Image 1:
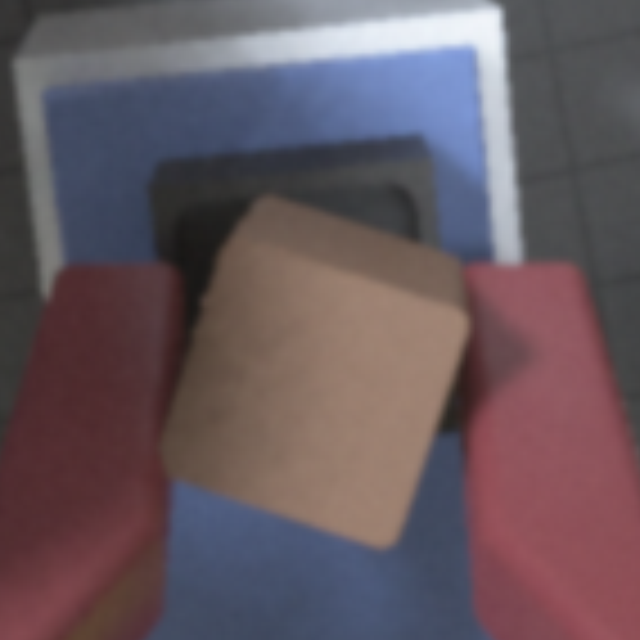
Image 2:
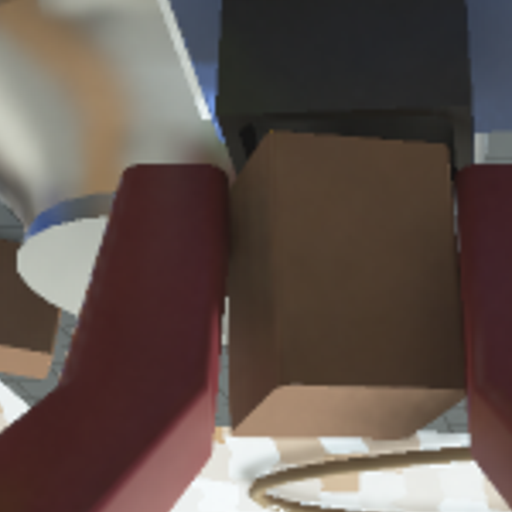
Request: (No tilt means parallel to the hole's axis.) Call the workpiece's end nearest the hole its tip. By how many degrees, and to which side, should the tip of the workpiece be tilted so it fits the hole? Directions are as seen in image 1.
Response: 4° to the left
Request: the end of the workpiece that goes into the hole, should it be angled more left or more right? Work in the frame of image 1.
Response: left
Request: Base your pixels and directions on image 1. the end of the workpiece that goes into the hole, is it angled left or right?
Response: right
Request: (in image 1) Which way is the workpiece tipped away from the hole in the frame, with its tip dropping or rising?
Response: dropping
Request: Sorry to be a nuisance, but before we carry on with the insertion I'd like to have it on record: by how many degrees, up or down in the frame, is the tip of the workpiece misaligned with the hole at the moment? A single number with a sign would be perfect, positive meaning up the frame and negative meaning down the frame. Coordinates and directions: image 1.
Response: -4°
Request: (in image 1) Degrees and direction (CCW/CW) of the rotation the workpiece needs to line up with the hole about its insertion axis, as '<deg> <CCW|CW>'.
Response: 24 CCW
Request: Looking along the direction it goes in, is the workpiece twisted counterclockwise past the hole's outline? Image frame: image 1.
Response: No.
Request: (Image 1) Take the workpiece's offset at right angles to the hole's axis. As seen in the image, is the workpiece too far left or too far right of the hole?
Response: Too far right
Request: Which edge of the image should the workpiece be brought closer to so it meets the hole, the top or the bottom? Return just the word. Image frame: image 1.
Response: top
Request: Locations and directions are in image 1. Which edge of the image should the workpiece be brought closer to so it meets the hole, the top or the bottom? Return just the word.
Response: top
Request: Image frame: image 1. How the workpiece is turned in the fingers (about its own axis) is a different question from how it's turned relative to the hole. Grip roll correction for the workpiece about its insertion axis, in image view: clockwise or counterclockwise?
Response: counterclockwise
